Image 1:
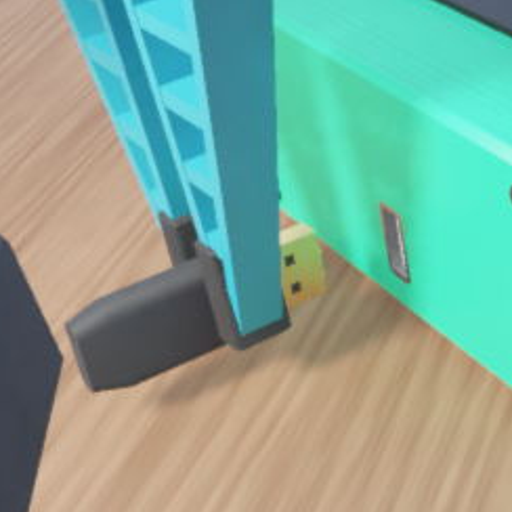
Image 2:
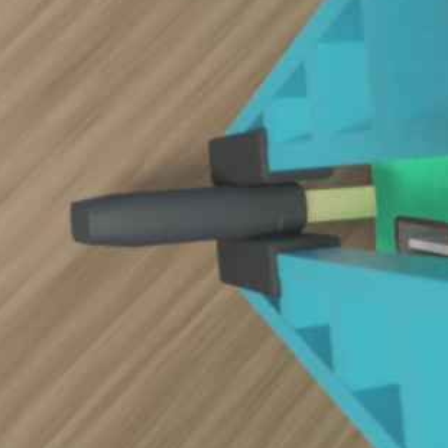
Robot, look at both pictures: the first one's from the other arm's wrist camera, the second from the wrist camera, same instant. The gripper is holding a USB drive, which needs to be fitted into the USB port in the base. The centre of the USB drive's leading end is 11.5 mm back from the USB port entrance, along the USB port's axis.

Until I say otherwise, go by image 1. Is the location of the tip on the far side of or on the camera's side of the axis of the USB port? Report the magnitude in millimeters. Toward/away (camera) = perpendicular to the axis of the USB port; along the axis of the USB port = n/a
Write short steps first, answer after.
Image 1: tip at x=316, y=256, USB port at x=395, y=243
Image 2: tip at x=353, y=200, USB port at x=423, y=241
Let g be the gap along the axis, d the offset away from image 1's camera, and s the offset downward in image 1
s ≈ -3.4 mm
In image 1 it looks 13.1 mm out along the axis: 0.92 g + 0.39 d = 13.1
In image 2 it looks -7.2 mm across the axis (down is positive): -0.92 d + 0.39 s = -7.2
Solving: g = 11.5 mm, d = 6.4 mm
So: Far side, 6.4 mm
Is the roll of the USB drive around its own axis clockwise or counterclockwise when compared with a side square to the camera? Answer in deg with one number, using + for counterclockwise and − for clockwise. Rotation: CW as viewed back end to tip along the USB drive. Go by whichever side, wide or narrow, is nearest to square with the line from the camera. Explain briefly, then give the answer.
Across its tip, its midline runs from x=309, y=225 to x=323, y=286
Square to the camera, that would run from x=302, y=224 to x=330, y=289
So it's rolled about 29° clockwise
So: -29
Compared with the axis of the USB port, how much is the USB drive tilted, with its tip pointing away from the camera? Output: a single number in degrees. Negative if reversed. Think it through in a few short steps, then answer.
If it were straight, the USB drive would be seen about 70° from end-on
It's seen about 71° from end-on
Its back end leans 71 - 70 = 1° away from the camera, so its tip points towards the camera
So: -1
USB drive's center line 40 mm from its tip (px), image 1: x=94, y=351
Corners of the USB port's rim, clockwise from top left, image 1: x=382, y=206, x=397, y=217, x=408, y=279, x=392, y=268
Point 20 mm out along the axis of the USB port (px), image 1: x=292, y=290
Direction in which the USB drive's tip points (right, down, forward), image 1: [0.81, -0.37, 0.45]
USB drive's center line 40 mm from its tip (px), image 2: x=97, y=221
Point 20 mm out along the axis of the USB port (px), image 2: x=309, y=254
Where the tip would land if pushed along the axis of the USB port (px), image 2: x=418, y=194
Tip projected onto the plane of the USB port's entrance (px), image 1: x=373, y=231
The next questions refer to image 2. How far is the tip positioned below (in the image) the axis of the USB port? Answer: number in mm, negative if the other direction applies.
-7.2
